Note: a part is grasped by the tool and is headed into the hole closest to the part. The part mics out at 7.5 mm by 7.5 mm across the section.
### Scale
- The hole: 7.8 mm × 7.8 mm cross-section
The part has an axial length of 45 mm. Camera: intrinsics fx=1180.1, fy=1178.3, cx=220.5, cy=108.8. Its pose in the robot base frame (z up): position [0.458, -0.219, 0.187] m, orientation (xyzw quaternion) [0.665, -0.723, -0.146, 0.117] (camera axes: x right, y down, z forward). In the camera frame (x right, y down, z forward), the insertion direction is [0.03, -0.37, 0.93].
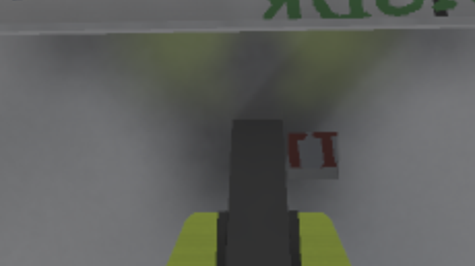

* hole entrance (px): (313, 156)
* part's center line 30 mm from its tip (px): (258, 234)
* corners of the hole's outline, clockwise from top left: (287, 132), (339, 132), (338, 179), (287, 179)
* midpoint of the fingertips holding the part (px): (258, 224)
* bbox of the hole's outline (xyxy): [287, 132, 339, 179]
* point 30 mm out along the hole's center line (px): (324, 250)
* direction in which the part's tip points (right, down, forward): [0.03, -0.37, 0.93]
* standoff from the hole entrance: 0 mm
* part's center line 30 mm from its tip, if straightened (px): (258, 234)
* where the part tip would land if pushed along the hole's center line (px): (257, 142)
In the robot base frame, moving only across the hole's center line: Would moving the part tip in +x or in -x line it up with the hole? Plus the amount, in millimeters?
-x, 3 mm
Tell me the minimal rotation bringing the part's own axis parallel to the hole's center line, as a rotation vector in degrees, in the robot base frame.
[0, 0, 0]
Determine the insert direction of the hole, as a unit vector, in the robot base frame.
[0.00, 0.00, -1.00]
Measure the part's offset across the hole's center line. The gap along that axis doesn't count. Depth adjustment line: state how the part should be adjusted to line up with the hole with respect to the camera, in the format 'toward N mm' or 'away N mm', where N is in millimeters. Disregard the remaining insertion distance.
away 3 mm
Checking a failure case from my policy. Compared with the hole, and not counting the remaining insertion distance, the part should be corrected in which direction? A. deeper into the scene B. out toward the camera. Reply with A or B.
A
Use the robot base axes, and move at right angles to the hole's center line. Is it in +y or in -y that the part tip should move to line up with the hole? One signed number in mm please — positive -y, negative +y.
+8
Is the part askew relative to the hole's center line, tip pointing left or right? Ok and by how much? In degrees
0 degrees
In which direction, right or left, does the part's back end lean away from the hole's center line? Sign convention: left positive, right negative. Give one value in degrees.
0
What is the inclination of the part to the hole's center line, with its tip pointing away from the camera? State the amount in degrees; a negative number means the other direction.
0
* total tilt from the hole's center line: 0 degrees
